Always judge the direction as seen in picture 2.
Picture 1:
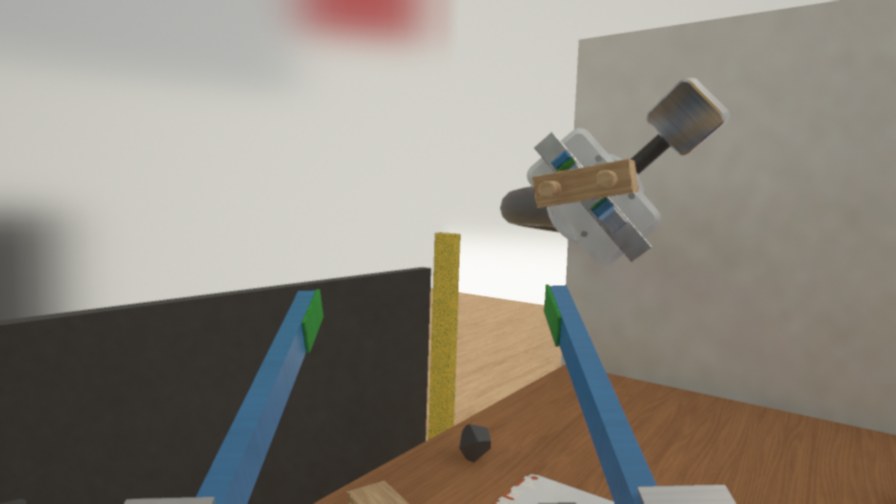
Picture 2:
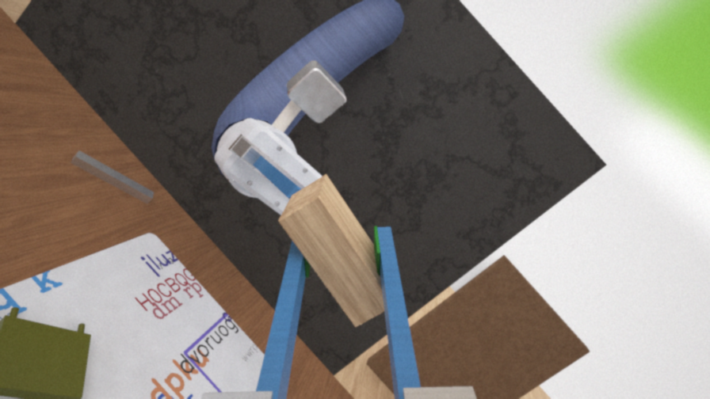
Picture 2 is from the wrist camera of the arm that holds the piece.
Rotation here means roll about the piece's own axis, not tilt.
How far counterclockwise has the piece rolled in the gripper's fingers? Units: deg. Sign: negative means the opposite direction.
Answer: +31
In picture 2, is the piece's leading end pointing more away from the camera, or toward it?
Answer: Away
